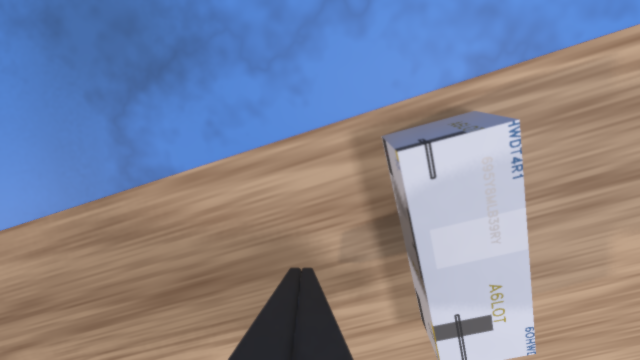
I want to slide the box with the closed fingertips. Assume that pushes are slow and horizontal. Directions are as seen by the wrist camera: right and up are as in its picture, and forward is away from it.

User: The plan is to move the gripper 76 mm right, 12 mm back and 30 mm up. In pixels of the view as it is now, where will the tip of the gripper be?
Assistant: (500, 211)

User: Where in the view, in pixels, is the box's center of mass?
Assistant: (458, 244)

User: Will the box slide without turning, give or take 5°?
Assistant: No.

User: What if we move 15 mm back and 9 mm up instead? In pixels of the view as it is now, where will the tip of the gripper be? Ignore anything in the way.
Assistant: (299, 271)

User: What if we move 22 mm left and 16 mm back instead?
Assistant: (238, 295)

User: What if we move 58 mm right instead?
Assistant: (441, 280)
